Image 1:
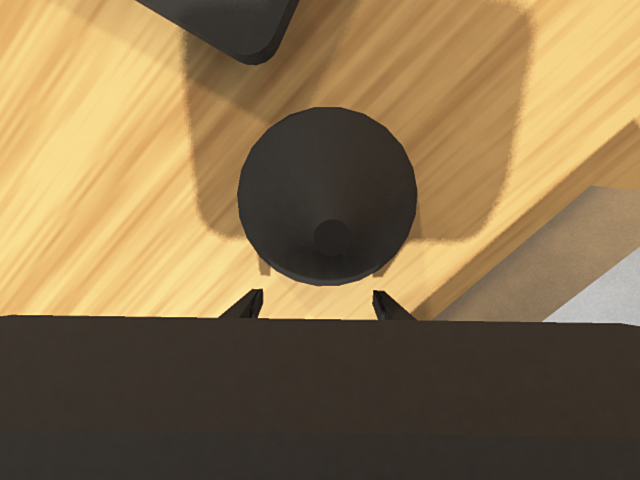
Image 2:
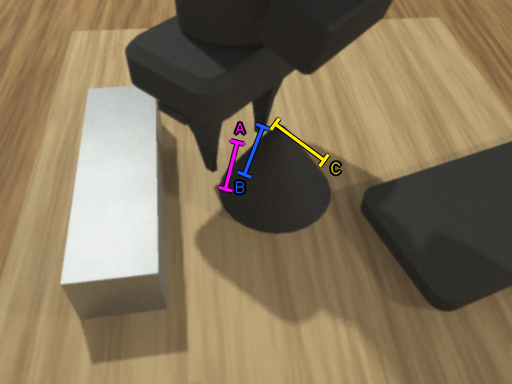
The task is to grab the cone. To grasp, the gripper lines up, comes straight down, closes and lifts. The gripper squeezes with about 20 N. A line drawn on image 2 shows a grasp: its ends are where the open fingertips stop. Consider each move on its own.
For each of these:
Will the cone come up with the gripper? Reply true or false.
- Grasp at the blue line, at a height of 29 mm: false
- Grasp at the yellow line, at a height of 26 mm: false
